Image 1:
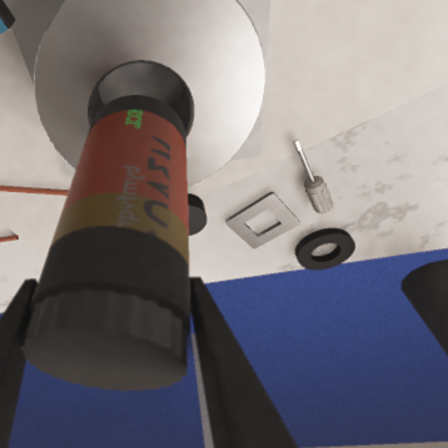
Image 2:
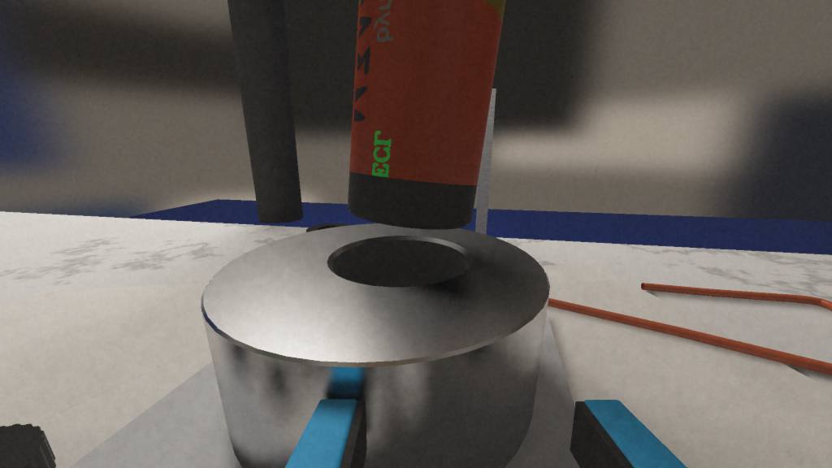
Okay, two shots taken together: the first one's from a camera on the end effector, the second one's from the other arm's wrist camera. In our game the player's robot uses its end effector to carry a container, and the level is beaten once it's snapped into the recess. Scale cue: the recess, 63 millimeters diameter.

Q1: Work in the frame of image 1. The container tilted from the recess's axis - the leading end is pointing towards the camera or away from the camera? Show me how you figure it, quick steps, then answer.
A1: If it were straight, the container would be seen about 28° from end-on
It's seen about 33° from end-on
Its back end leans 33 - 28 = 5° away from the camera, so its leading end points towards the camera
Answer: Towards

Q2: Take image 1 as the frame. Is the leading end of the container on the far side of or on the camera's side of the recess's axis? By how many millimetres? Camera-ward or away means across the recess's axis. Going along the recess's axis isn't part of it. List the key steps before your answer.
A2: Image 1: leading end at (137, 139), recess at (140, 117)
Image 2: leading end at (409, 216), recess at (400, 255)
Let g be the gap along the axis, d the offset away from image 1's camera, and s the offset to the right in image 1
s ≈ -1.9 mm
In image 1 it looks 12.7 mm out along the axis: 0.41 g + 0.91 d + 0.01 s = 12.7
In image 2 it looks 18.4 mm out along the axis: 0.94 g + 0.3 d + 0.16 s = 18.4
Solving: g = 18.0 mm, d = 5.9 mm
Answer: Far side, 5.9 mm
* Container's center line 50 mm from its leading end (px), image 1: (129, 195)
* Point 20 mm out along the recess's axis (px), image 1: (140, 131)
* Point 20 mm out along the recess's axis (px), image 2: (400, 213)
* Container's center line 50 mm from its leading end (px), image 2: (421, 102)
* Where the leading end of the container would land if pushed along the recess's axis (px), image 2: (409, 252)
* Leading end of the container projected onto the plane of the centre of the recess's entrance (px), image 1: (137, 125)

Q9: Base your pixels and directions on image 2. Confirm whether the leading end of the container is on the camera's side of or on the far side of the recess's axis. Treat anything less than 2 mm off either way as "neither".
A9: Far side

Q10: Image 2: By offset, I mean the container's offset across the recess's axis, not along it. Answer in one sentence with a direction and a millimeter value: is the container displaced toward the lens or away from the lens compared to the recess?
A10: It is displaced 4.2 mm away from the lens.
